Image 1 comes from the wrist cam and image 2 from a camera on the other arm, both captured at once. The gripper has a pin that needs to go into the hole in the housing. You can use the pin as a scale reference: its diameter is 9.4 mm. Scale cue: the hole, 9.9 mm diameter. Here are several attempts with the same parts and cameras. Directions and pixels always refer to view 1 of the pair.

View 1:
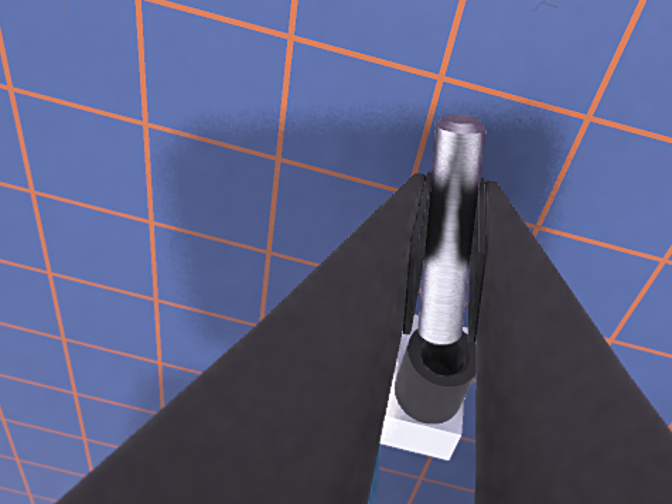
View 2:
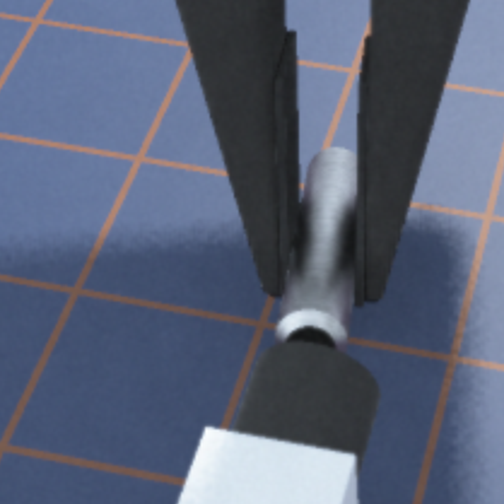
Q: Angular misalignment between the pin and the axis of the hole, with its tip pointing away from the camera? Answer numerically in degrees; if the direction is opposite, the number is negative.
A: -14.0
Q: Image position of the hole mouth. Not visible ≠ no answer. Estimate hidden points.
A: (443, 352)
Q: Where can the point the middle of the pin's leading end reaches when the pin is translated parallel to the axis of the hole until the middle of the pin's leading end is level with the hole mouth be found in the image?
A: (433, 350)

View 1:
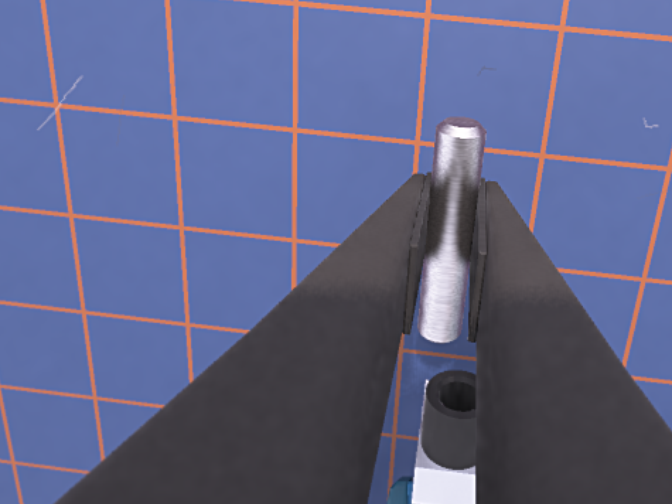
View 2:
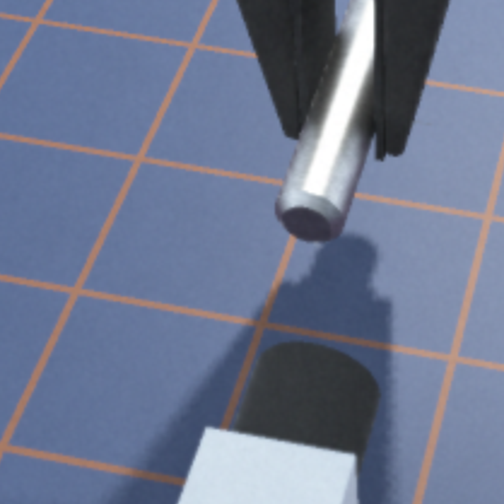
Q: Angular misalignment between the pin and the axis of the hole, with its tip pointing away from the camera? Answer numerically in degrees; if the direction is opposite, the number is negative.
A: 2.0
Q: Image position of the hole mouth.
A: (460, 393)
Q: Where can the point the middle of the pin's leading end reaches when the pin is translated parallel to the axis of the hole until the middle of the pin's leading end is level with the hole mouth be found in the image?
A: (431, 408)
